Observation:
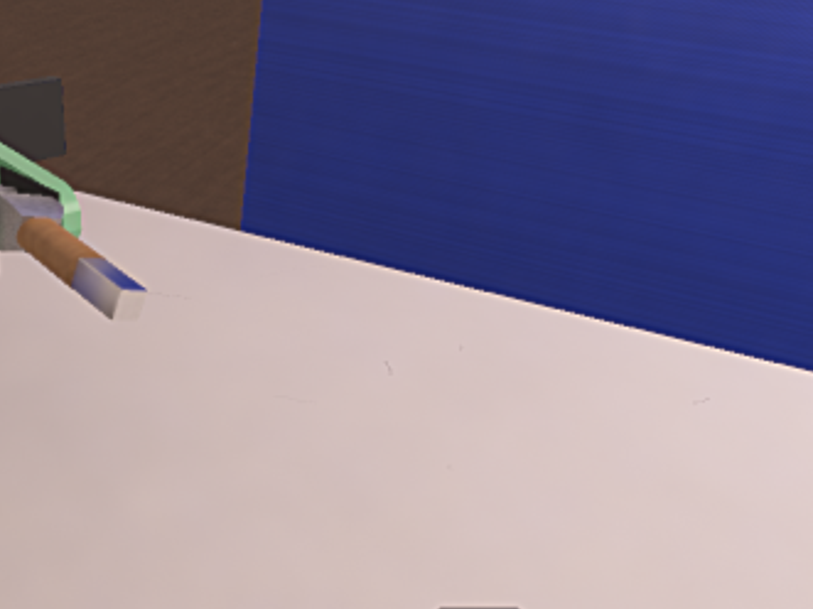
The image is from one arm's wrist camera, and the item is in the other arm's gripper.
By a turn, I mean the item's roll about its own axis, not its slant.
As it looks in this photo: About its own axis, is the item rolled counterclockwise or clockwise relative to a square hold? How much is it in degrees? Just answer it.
17° clockwise
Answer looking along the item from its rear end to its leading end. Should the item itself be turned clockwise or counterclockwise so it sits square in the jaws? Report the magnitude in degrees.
17° clockwise
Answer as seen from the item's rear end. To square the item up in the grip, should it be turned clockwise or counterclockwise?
clockwise
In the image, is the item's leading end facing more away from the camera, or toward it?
toward
